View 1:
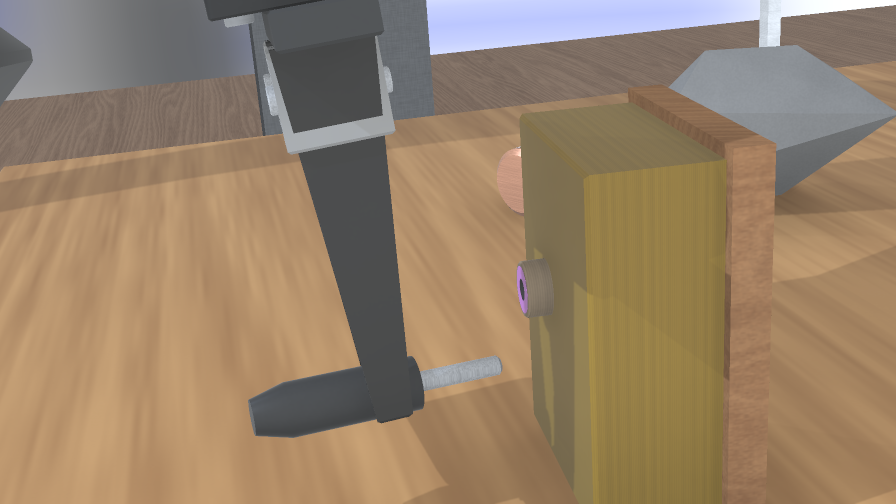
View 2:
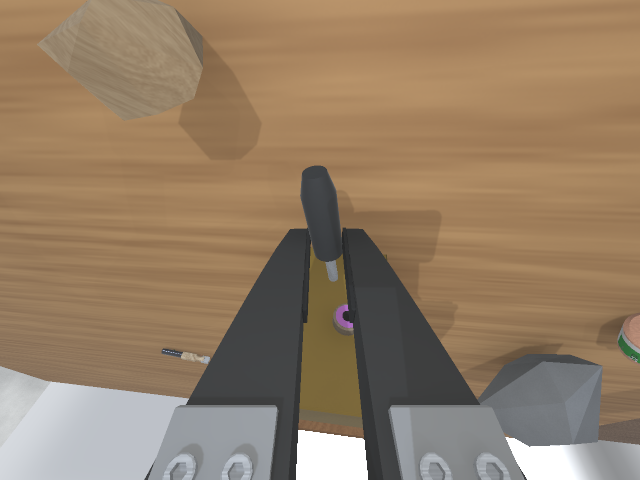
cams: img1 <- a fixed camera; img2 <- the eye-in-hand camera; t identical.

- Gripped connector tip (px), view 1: (500, 364)
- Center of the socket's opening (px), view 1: (522, 289)
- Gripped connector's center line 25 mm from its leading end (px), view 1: (382, 389)
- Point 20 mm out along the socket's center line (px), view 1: (426, 301)
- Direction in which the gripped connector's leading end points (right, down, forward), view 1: [0.94, -0.17, 0.29]
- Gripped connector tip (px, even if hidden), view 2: (333, 278)
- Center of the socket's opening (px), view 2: (347, 316)
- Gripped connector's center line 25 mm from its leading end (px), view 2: (326, 237)
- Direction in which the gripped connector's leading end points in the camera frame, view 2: [0.14, 0.69, 0.71]
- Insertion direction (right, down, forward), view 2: [-0.03, 0.68, 0.73]
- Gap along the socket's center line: 6.9 mm
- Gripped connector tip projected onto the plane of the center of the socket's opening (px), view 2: (332, 287)
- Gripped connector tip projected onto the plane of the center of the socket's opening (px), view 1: (532, 360)
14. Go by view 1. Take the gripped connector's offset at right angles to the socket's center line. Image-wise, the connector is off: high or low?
Low
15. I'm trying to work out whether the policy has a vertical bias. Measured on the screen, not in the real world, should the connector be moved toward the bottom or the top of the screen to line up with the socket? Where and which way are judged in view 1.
Top
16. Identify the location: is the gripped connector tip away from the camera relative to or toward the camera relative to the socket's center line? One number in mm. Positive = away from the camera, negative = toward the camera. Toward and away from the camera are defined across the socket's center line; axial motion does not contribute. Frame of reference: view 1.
-1.4
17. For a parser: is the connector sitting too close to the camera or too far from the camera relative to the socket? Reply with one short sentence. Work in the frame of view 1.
It is too close to the camera.
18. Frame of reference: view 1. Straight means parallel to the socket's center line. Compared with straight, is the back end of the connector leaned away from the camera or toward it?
Toward the camera
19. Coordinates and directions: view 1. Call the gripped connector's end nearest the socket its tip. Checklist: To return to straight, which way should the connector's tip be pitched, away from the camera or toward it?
The tip should be pitched 9° toward the camera.
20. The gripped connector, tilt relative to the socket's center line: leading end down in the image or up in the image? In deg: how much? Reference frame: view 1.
Up, 4°
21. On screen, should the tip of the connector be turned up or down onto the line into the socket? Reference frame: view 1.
down
